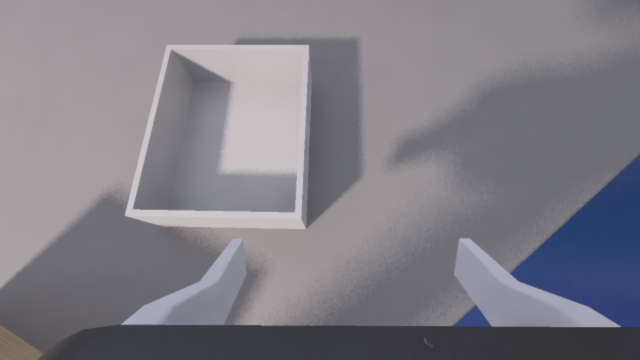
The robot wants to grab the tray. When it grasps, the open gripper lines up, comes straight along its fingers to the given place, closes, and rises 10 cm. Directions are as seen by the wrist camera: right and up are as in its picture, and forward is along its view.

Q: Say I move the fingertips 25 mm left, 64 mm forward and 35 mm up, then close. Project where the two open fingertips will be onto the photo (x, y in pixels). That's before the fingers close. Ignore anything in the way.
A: (233, 178) and (372, 177)

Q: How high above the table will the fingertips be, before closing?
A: 40 mm

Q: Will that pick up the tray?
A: Yes

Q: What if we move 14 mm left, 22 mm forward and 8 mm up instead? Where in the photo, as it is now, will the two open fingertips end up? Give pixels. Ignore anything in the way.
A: (229, 230) and (408, 229)

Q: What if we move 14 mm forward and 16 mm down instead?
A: (252, 281) and (442, 281)

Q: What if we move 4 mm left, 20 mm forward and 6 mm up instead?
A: (247, 235) and (430, 234)

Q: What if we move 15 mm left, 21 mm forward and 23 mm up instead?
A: (227, 201) and (407, 200)

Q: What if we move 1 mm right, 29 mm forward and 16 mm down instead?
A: (261, 271) and (431, 271)

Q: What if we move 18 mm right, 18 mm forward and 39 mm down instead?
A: (288, 324) and (474, 325)
